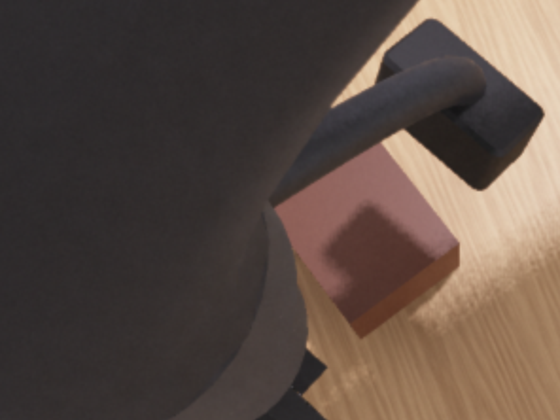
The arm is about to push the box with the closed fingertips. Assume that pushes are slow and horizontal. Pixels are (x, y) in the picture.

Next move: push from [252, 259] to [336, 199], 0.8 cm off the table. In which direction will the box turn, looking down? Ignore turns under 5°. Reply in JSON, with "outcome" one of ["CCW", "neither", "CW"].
{"outcome": "CW"}

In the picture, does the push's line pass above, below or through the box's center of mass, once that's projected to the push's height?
Above it

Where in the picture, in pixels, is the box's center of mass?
[364, 235]

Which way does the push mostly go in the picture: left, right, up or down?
right
